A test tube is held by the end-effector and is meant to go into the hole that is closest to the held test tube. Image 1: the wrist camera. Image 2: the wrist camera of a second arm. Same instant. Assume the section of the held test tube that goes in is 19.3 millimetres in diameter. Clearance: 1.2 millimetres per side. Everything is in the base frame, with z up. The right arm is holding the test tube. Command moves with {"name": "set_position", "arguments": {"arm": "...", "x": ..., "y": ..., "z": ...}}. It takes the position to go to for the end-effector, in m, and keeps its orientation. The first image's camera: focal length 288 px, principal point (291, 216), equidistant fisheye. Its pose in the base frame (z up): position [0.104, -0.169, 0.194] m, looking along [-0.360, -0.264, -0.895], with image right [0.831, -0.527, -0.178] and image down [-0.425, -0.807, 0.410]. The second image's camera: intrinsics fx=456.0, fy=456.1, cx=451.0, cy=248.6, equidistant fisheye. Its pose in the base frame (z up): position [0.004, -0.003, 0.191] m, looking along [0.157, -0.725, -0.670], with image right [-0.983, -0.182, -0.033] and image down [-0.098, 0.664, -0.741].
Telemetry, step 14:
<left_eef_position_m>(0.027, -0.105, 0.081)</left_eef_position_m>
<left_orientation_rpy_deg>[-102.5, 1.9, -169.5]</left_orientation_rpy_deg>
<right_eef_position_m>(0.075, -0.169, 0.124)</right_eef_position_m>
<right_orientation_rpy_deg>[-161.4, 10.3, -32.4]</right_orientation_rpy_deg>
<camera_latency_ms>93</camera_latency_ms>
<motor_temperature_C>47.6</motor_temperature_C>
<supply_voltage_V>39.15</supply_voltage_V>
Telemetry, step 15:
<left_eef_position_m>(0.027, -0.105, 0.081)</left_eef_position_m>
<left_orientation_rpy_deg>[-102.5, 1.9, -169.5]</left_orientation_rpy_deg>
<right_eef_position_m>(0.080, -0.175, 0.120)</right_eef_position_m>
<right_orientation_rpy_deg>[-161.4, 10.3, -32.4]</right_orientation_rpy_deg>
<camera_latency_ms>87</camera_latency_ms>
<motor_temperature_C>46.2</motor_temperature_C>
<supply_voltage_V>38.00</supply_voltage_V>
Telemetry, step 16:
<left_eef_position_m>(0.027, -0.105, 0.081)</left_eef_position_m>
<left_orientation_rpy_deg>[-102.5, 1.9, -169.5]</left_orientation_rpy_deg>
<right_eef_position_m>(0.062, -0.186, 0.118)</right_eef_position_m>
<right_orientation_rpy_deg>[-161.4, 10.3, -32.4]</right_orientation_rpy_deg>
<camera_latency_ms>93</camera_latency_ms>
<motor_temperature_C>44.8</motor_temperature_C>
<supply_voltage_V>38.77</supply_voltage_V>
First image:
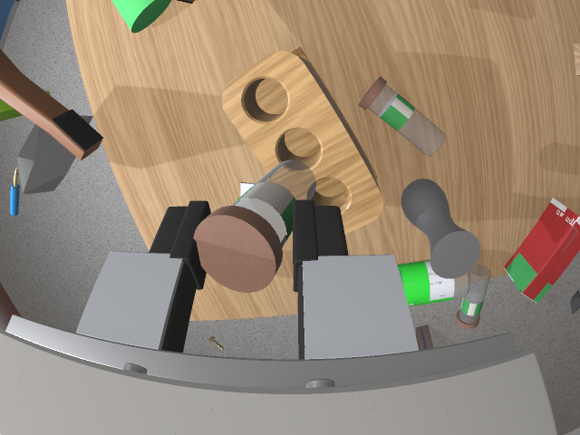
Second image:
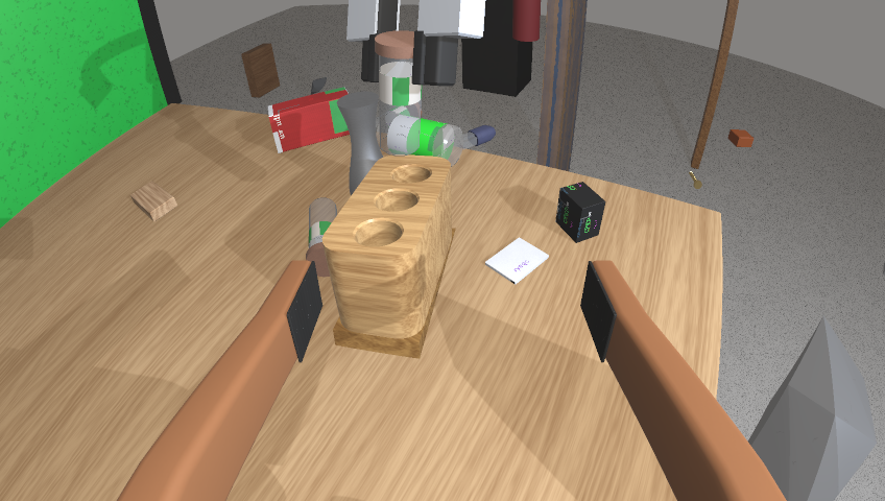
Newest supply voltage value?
38.77 V
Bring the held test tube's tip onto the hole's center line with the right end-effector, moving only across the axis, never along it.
{"name": "set_position", "arguments": {"arm": "right", "x": 0.064, "y": -0.181, "z": 0.118}}
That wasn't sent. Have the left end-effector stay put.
{"name": "set_position", "arguments": {"arm": "left", "x": 0.027, "y": -0.105, "z": 0.081}}
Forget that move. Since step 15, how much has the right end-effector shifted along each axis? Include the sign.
(-0.018, -0.011, -0.002)
